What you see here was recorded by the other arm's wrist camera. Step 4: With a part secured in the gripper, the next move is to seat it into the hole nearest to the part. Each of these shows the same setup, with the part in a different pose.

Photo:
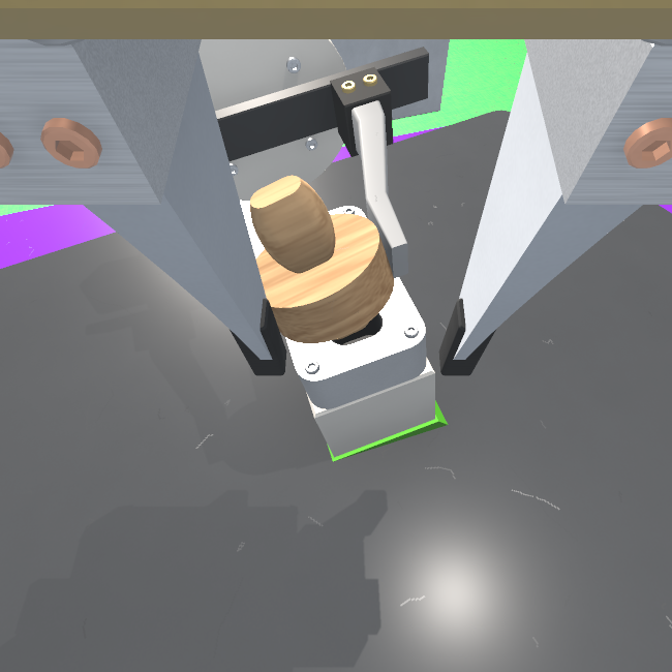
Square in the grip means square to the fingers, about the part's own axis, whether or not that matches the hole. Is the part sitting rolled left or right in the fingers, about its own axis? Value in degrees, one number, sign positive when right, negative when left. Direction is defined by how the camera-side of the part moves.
0

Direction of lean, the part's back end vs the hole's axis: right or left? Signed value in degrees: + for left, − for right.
+9

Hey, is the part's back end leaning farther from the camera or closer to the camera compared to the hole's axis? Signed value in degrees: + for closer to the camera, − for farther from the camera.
0

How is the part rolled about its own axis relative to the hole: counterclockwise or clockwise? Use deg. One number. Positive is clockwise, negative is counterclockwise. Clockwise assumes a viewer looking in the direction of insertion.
0

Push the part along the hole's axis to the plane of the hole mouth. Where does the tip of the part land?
(349, 330)

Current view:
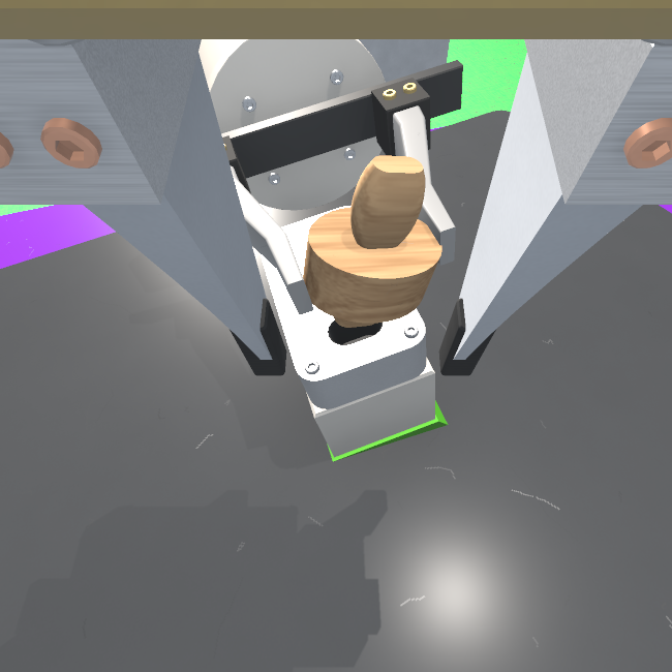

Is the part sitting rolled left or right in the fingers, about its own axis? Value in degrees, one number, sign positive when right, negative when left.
-3

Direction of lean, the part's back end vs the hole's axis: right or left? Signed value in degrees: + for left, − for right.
-19

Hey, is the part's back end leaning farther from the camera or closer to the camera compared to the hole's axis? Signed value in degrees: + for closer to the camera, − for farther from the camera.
-1

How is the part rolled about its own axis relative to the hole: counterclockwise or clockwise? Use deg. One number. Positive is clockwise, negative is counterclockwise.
+2

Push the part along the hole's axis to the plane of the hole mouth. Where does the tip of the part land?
(357, 322)

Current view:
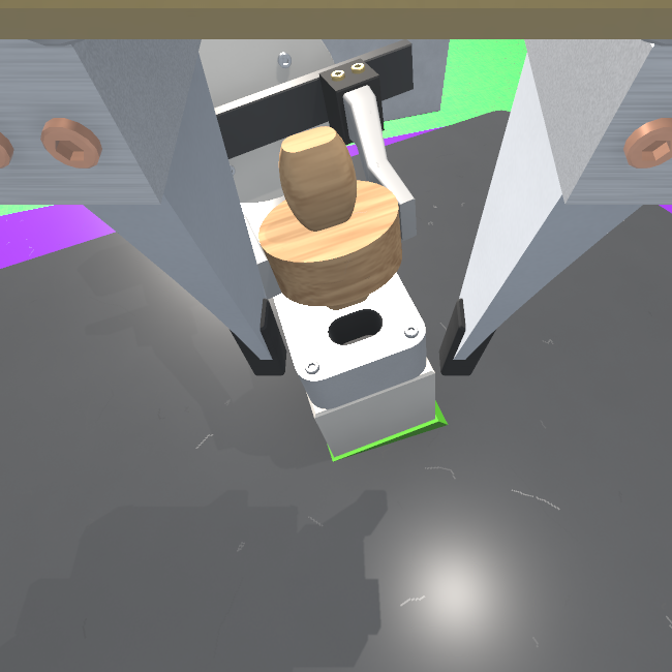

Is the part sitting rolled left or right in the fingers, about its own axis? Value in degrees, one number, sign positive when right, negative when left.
-6

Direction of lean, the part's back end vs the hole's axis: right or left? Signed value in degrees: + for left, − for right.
0

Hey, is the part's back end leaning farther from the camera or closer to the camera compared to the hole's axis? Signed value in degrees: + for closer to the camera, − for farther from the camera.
0

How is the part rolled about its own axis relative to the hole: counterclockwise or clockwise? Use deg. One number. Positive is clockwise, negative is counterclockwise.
+1

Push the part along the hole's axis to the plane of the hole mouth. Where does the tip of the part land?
(351, 314)

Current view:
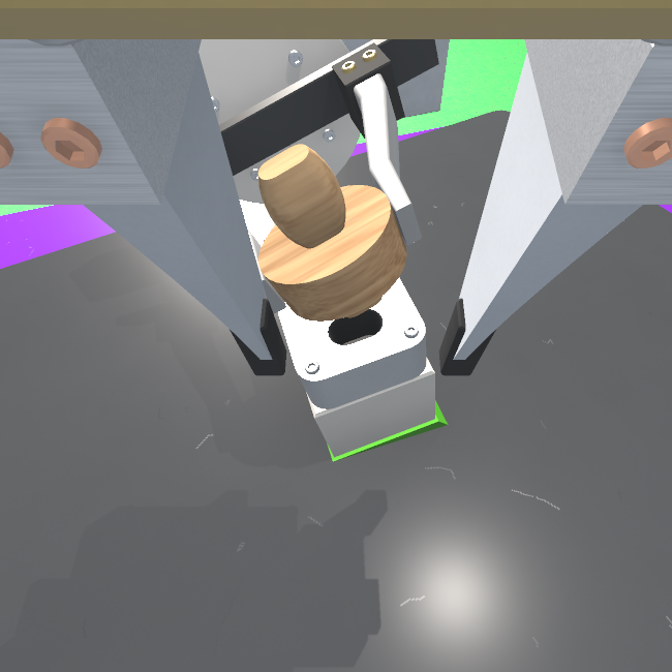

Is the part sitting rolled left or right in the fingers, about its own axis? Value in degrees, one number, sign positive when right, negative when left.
+4

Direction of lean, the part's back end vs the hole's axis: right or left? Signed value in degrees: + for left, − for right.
+11

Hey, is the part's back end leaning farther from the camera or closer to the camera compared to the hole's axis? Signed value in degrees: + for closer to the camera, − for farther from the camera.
+1

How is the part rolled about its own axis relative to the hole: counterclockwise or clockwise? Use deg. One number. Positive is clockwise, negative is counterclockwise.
-4

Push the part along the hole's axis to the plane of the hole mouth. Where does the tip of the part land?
(364, 318)
